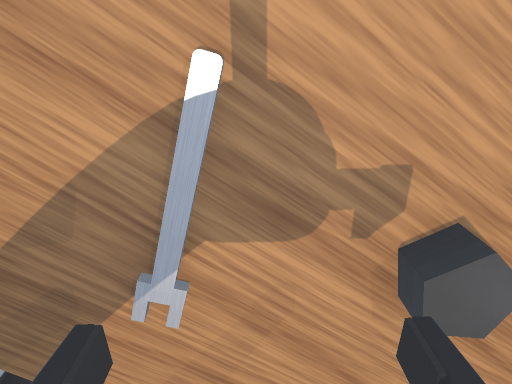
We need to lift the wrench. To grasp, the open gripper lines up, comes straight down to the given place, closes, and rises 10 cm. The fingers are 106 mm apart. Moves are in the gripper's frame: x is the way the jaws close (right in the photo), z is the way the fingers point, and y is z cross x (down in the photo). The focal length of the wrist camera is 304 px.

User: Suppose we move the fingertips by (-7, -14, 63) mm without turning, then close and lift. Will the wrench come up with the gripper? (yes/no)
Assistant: yes

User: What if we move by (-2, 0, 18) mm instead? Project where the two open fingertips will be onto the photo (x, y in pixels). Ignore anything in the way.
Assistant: (121, 307) and (375, 301)

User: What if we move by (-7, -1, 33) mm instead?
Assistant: (123, 281) and (352, 276)

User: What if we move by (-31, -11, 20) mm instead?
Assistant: (46, 285) and (306, 279)

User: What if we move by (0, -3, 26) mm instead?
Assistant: (132, 288) and (373, 283)
